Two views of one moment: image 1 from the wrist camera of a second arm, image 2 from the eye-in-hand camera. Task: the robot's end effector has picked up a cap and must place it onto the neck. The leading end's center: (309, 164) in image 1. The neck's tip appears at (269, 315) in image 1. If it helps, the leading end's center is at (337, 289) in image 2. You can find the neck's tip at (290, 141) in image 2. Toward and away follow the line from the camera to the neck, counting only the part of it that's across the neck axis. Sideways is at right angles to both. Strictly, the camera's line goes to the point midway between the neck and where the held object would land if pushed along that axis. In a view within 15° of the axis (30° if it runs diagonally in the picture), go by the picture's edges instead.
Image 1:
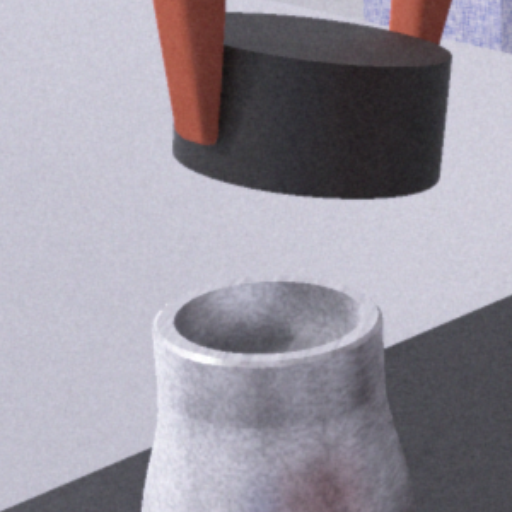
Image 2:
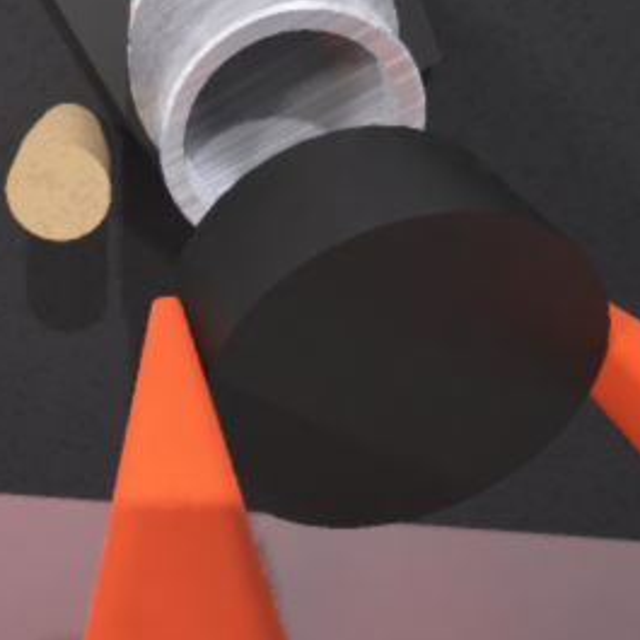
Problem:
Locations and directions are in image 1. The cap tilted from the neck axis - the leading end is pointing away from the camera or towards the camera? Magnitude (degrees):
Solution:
4° towards
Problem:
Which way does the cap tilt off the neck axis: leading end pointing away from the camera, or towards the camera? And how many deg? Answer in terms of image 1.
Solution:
4° towards
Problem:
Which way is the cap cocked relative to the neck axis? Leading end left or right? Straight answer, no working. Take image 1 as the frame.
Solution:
left
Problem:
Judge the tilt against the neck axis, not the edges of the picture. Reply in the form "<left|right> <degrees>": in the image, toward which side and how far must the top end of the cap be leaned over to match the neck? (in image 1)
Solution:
left 7
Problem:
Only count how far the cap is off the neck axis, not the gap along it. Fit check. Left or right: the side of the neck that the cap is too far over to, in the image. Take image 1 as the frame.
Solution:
Right
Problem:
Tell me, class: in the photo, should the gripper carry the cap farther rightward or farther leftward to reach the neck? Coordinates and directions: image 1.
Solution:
It should carry it farther leftward.
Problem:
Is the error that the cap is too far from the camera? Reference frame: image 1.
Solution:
No
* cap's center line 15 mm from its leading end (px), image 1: (315, 74)
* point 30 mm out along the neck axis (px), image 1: (259, 150)
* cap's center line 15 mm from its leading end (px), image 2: (380, 360)
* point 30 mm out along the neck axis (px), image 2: (325, 235)
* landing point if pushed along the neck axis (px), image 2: (302, 193)
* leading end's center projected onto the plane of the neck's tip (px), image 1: (316, 322)
